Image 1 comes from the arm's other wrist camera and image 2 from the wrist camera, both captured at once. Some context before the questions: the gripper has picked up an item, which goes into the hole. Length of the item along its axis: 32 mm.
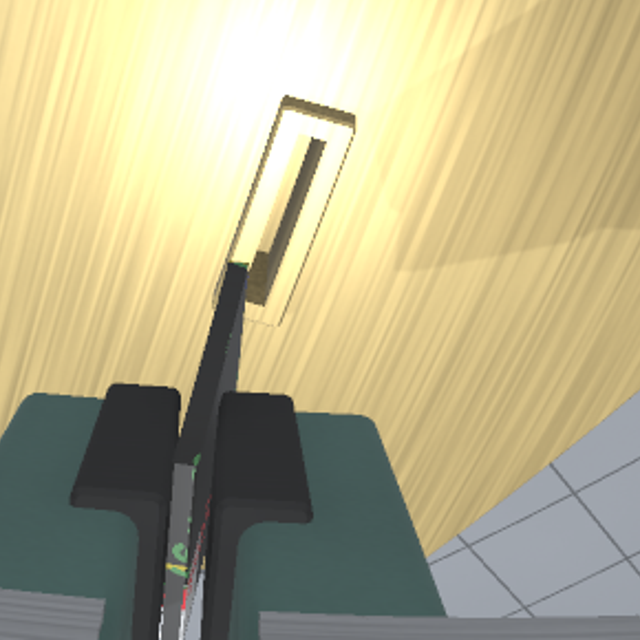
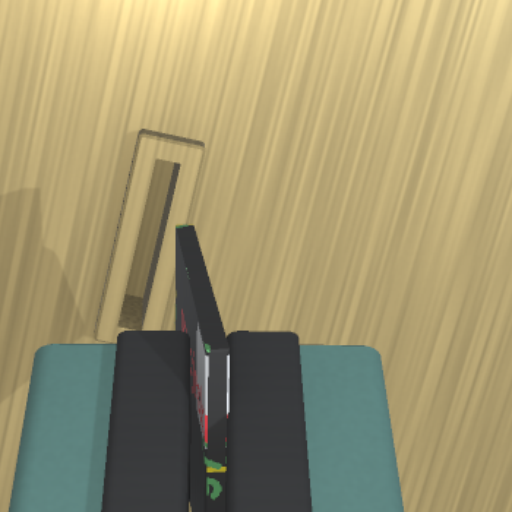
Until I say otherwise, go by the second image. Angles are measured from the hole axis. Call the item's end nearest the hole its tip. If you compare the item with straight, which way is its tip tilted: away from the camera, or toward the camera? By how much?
Toward the camera, 2 degrees
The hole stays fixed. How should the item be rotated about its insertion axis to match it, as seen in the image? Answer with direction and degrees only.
clockwise 13 degrees
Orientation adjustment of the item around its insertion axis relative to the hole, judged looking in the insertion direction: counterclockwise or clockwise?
clockwise
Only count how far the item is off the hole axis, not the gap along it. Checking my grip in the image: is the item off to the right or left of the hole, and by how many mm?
Right, 4.4 mm
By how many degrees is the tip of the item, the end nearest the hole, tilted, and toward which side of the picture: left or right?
4° to the left
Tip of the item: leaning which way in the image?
Left
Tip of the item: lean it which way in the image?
Right
